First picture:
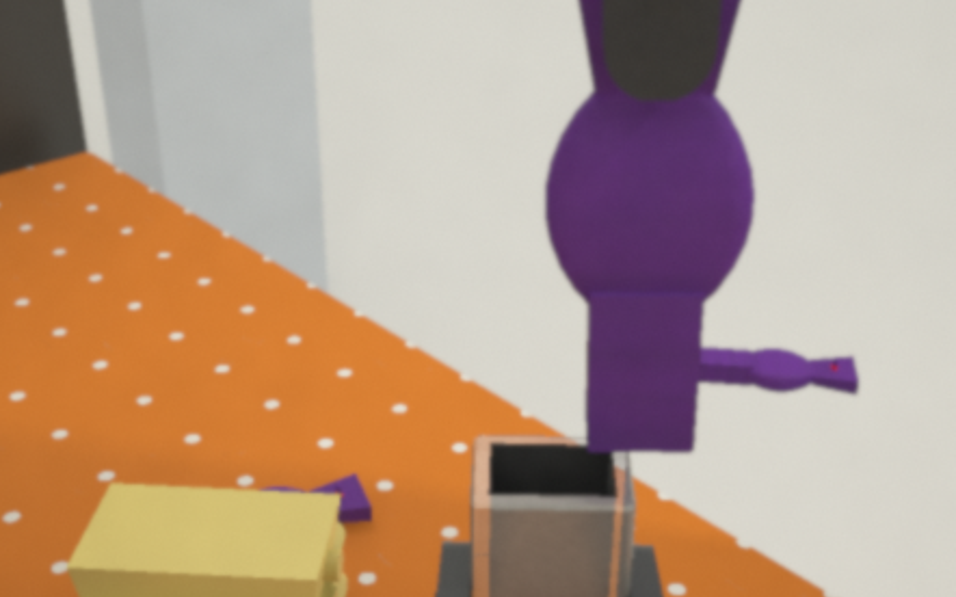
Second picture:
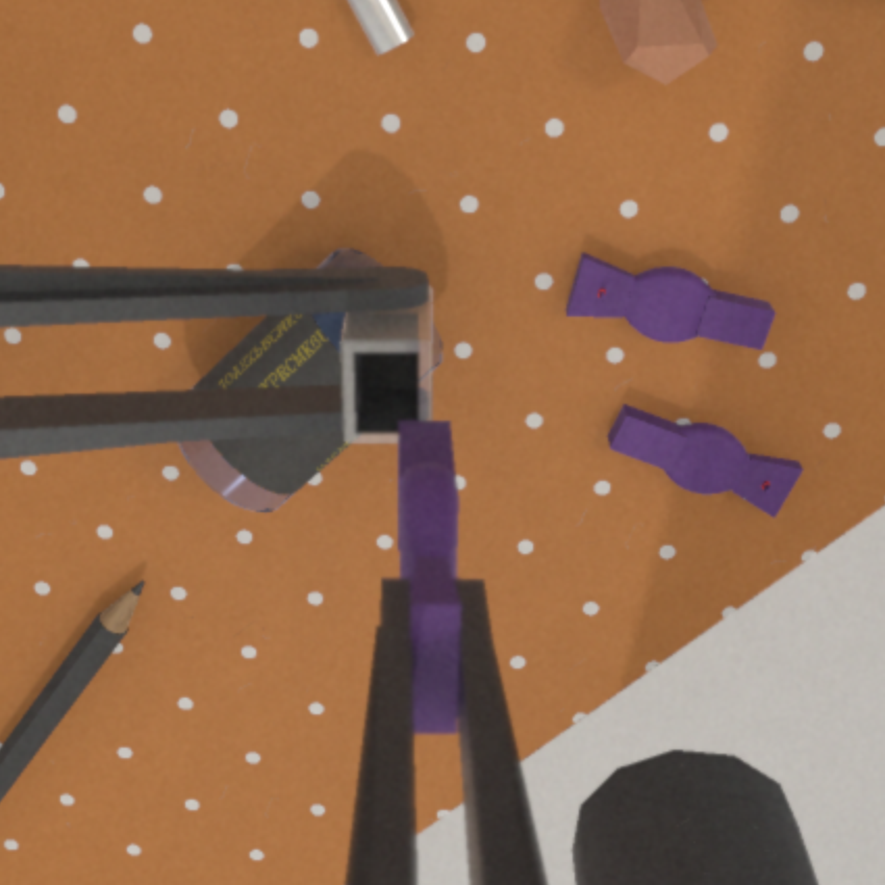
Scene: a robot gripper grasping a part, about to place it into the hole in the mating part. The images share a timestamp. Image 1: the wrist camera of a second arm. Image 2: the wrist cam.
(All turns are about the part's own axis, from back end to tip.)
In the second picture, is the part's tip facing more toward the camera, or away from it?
away
